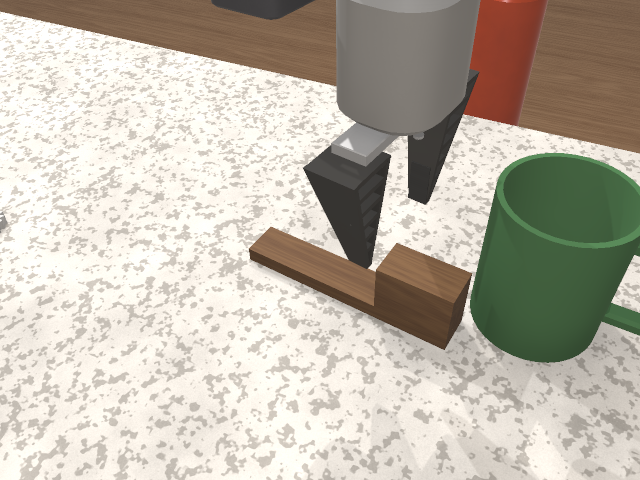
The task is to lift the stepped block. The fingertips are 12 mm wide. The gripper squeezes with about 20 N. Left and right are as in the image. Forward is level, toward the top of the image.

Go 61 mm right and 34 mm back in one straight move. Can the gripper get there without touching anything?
No
